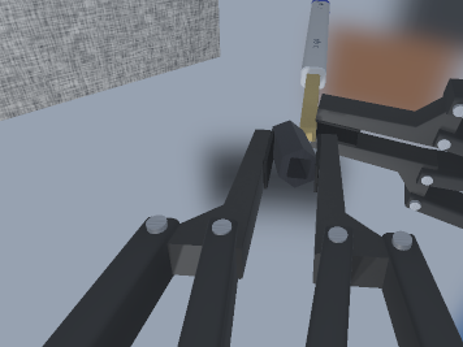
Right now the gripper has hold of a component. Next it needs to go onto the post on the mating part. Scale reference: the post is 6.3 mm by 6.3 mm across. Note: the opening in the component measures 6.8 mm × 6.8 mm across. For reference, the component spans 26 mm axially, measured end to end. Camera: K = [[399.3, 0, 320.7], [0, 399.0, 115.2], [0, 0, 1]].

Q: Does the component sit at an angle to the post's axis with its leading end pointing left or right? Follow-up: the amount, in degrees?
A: 13° left
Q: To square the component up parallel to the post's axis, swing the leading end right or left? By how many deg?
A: 13° right
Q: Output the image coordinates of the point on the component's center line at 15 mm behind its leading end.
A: (292, 153)
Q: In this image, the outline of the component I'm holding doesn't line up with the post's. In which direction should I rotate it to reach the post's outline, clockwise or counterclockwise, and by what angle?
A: Counterclockwise, 11°.
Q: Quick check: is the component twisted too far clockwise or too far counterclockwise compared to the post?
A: clockwise
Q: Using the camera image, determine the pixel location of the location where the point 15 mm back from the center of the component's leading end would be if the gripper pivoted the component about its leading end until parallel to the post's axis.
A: (281, 164)
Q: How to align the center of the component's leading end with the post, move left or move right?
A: Right
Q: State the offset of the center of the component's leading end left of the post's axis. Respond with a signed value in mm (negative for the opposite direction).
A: 7.7
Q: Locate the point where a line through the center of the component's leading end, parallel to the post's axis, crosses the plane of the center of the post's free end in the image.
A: (286, 133)
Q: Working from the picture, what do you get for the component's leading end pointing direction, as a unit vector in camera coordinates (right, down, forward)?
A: [-0.23, -0.32, 0.92]
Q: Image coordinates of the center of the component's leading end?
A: (286, 136)
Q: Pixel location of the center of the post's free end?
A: (307, 136)
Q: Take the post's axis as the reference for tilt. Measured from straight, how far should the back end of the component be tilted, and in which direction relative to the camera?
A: 18°, away from the camera
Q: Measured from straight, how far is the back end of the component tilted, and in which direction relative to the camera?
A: 18°, toward the camera
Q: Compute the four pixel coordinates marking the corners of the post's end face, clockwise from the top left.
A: (300, 130), (314, 131), (313, 142), (300, 141)
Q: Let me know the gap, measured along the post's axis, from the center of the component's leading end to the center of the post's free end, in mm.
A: 2.1
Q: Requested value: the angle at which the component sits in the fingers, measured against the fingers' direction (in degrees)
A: 18
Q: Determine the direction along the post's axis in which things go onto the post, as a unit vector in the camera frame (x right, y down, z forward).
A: [0.03, -0.57, 0.82]
